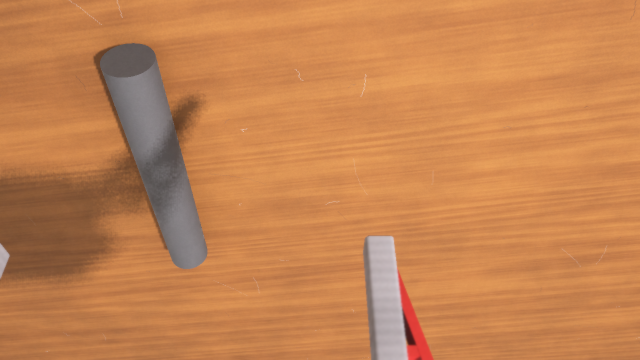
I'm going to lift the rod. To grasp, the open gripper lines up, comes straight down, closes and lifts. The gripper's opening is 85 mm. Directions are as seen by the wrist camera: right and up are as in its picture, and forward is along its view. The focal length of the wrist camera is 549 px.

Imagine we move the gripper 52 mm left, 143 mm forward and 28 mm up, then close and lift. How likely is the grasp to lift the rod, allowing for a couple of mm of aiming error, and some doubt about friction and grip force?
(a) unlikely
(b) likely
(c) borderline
c

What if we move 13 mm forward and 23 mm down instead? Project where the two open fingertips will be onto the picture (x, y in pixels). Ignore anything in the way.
(33, 326) and (359, 323)

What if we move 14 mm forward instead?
(36, 239) and (359, 237)

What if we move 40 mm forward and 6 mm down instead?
(79, 249) and (353, 247)

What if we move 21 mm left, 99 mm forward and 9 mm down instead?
(90, 240) and (294, 238)

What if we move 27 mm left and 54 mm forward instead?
(16, 226) and (270, 225)
